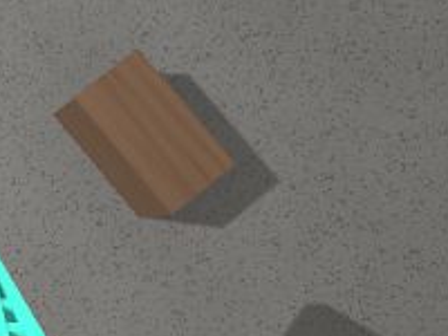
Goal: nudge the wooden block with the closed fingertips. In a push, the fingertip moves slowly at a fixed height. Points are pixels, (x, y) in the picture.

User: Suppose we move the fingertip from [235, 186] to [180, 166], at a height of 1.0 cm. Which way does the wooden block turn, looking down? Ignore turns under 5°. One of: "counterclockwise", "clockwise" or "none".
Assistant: none
